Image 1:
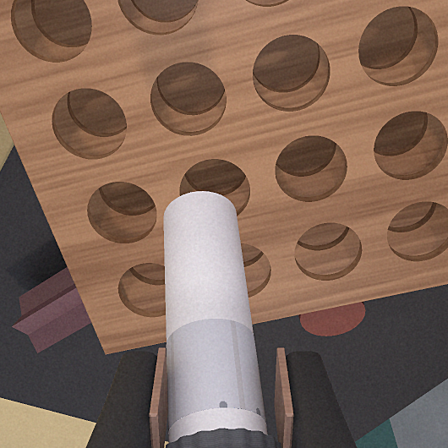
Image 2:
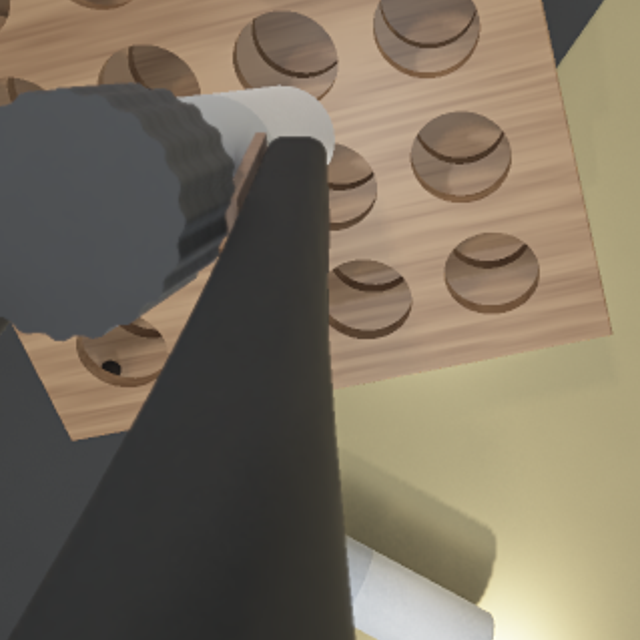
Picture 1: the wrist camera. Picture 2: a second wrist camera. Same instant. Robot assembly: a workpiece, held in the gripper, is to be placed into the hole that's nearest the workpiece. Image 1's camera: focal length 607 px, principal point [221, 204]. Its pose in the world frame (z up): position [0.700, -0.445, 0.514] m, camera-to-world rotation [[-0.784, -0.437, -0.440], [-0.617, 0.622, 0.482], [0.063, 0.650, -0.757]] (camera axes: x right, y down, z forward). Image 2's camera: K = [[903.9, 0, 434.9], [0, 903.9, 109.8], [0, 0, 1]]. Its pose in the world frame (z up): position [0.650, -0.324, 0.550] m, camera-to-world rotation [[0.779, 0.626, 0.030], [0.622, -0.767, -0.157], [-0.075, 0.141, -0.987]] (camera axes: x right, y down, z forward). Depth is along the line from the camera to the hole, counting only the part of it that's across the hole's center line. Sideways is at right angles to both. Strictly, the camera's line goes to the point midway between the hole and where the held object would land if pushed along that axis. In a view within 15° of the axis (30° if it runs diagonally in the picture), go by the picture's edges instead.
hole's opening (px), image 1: [214, 191]
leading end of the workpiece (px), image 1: [199, 214]
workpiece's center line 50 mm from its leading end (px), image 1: [215, 405]
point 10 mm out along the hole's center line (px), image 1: [214, 207]
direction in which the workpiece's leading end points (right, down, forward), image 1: [-0.08, -0.71, 0.70]
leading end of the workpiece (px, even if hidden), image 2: [283, 138]
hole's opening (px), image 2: [285, 61]
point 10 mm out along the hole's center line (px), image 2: [276, 79]
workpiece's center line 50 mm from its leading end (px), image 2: [168, 178]
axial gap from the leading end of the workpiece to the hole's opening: 24.2 mm
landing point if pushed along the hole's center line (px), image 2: [304, 87]
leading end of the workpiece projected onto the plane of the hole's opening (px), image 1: [202, 175]

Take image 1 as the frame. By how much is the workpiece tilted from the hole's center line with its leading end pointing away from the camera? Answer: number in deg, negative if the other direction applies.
-19

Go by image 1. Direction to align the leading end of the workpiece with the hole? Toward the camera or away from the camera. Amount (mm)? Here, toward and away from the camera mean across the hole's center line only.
away, 5.0 mm

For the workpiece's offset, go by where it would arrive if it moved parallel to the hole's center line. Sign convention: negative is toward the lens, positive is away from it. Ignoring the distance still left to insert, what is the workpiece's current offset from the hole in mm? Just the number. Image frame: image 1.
-5.0

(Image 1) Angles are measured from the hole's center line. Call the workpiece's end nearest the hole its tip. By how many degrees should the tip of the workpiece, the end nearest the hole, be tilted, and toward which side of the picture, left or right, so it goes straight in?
6° to the right

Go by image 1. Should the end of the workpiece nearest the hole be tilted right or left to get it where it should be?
right

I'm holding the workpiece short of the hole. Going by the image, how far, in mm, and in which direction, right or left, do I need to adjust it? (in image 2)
5.3 mm, left

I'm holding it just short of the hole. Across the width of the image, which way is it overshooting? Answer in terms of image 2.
To the right.
